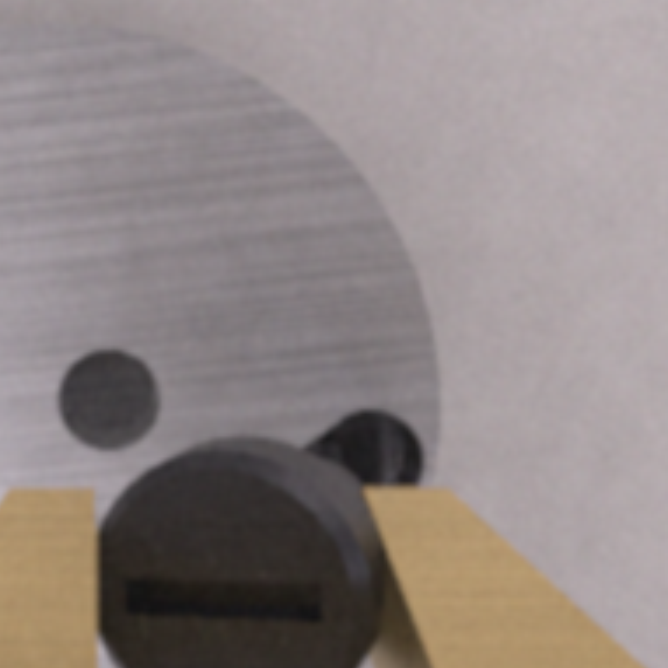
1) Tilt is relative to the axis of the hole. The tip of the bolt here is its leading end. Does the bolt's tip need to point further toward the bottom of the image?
Yes
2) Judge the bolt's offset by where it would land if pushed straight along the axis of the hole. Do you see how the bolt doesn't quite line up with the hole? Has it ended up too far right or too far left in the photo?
It's ended up too far right.
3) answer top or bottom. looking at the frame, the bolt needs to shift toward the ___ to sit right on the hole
top
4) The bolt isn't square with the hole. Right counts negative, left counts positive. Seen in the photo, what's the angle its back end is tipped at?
22°
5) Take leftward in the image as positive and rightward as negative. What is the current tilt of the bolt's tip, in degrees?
-22°
